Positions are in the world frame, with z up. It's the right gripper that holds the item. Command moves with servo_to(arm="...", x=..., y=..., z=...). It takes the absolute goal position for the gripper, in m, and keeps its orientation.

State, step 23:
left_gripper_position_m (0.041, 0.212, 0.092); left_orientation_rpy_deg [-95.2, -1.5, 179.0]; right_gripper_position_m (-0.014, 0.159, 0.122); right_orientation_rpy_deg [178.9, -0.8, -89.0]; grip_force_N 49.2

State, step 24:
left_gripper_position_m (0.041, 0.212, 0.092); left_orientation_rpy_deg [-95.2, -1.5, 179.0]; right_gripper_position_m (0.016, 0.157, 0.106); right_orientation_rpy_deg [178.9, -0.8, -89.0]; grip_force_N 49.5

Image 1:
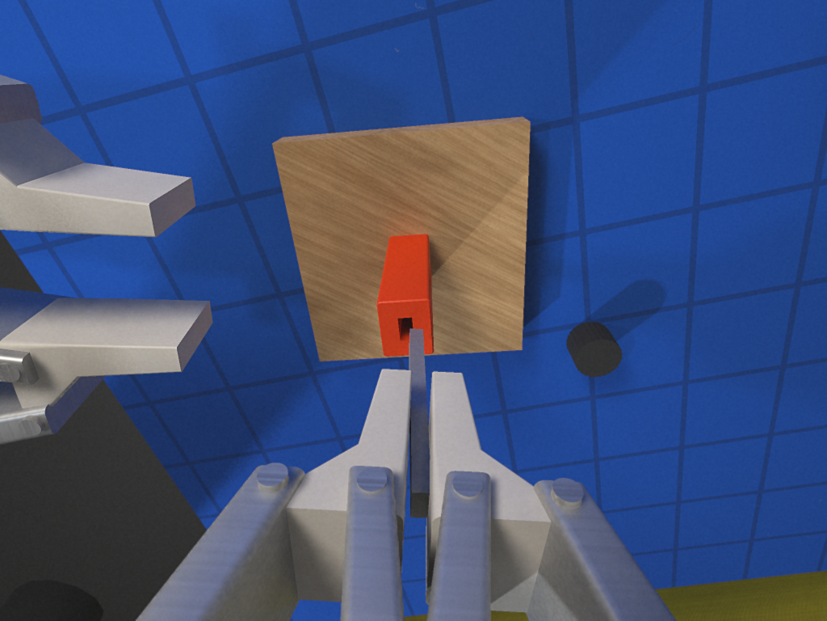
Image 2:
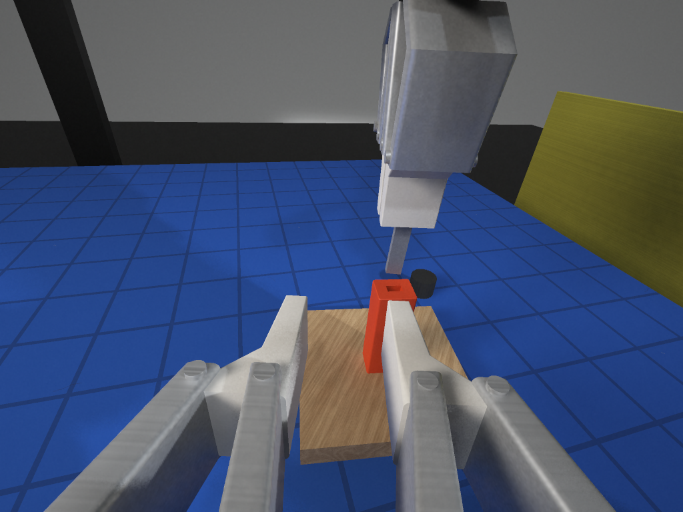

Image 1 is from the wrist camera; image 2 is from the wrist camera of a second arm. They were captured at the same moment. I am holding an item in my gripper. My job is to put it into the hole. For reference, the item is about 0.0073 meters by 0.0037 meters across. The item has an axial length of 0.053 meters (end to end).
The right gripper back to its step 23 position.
servo_to(arm="right", x=-0.014, y=0.159, z=0.122)
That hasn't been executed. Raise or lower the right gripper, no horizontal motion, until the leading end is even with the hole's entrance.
servo_to(arm="right", x=0.016, y=0.157, z=0.098)
